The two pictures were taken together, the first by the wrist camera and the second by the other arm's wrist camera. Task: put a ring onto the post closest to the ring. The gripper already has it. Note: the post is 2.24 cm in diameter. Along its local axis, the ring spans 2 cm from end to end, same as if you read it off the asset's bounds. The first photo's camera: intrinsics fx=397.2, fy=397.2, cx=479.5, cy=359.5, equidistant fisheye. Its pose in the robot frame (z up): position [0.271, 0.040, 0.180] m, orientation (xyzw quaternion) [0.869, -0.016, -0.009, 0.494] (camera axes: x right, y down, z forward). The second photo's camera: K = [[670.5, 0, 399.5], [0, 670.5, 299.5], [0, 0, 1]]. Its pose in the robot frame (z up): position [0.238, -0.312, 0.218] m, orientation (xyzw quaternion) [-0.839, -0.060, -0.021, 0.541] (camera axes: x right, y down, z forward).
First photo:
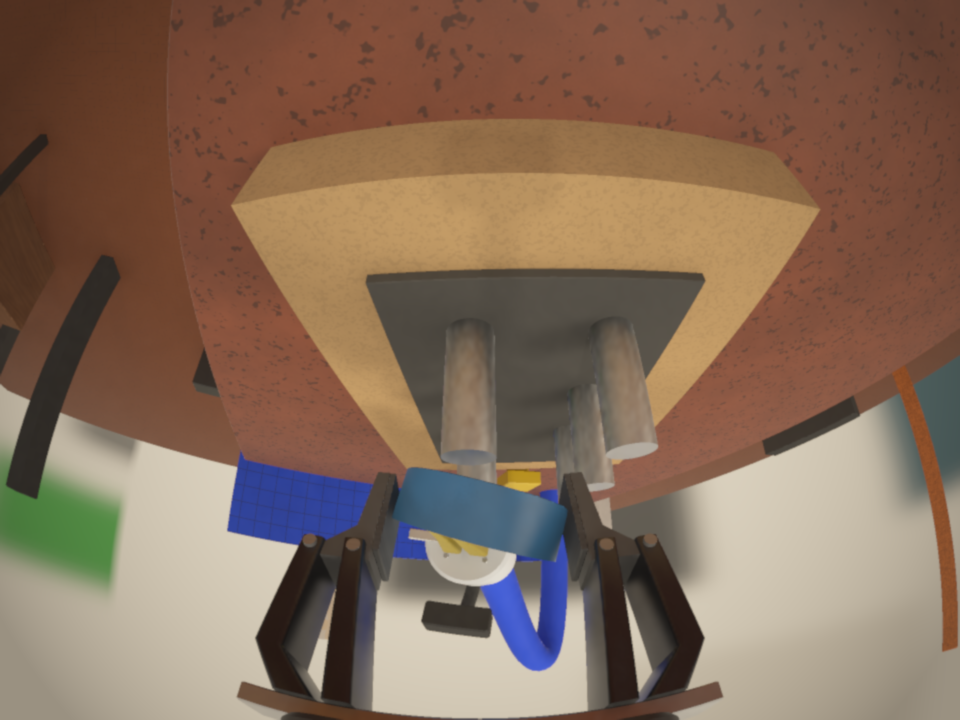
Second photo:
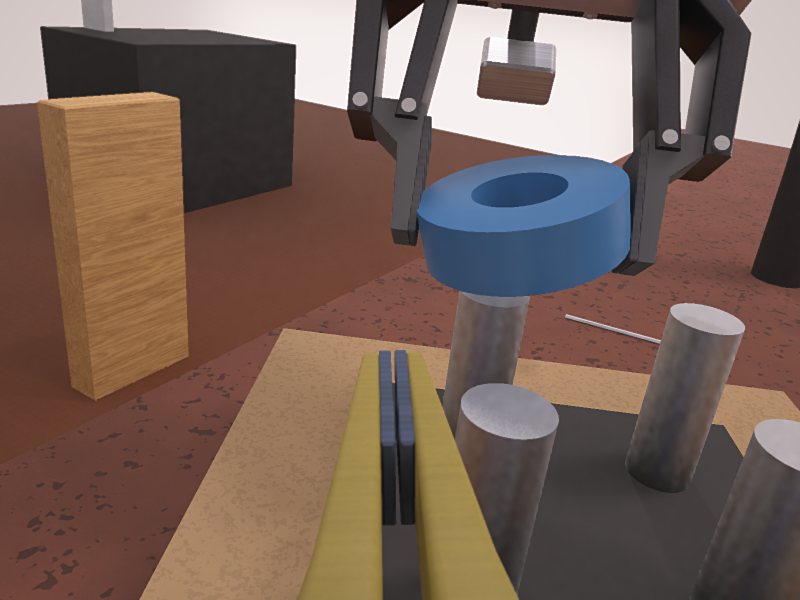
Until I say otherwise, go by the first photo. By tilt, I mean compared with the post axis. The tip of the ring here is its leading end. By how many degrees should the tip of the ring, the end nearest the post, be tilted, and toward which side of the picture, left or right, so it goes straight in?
15° to the left

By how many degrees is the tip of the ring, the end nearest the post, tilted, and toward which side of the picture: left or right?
15° to the right

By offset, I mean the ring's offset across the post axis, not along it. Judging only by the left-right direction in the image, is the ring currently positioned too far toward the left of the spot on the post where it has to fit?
No

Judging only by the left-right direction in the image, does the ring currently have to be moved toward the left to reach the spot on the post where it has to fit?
Yes

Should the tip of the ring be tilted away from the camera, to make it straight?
Yes

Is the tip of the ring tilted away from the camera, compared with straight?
No

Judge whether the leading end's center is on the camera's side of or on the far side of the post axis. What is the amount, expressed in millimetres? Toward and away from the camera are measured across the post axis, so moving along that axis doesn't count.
camera's side, 2.9 mm

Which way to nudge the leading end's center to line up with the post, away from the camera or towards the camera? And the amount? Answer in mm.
away, 2.9 mm
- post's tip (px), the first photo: [468, 457]
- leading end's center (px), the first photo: [486, 492]
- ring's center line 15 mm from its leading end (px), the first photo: [476, 530]
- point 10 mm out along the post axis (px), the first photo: [468, 482]
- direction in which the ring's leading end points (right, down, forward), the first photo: [0.26, -0.87, 0.41]
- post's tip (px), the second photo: [494, 292]
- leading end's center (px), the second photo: [524, 248]
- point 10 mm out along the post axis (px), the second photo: [499, 263]
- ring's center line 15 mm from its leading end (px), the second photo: [520, 203]
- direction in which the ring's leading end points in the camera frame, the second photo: [0.17, 0.87, 0.46]
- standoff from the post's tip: 15.0 mm
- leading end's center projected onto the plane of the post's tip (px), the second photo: [516, 291]
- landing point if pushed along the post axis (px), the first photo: [486, 455]

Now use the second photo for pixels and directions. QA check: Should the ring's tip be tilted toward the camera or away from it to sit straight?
The tip should be tilted 7° toward the camera.

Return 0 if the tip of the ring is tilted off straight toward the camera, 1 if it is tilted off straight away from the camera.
1

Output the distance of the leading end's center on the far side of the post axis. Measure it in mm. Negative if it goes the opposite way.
3.5

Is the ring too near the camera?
No
